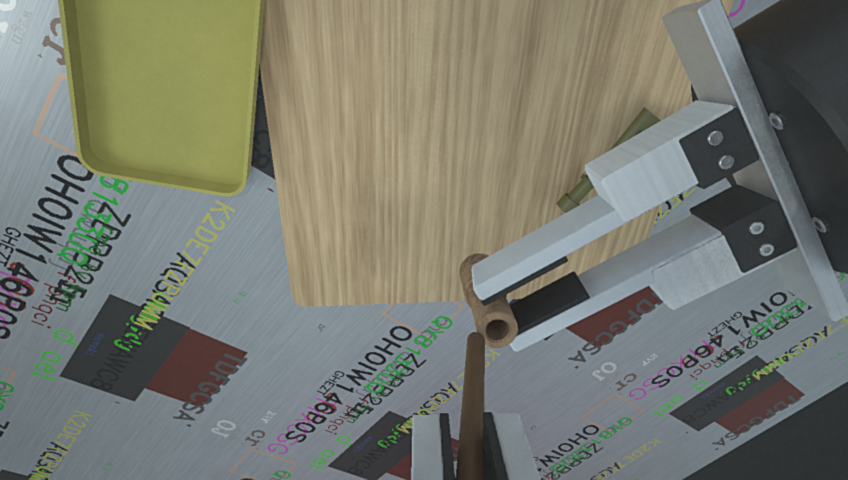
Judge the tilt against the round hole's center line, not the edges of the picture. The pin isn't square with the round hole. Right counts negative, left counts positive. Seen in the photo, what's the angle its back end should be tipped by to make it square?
-6°

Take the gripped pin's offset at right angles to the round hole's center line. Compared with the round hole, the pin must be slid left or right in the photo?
Right

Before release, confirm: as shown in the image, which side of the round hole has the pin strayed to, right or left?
Left

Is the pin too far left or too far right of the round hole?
left

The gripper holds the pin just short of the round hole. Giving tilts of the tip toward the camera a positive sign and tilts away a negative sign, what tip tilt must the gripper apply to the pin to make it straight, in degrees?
+6°

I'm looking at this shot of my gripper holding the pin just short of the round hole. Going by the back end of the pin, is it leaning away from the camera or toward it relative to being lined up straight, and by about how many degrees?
Toward the camera, 6°

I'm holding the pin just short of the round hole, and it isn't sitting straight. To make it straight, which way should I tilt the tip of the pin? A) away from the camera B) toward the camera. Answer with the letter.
B
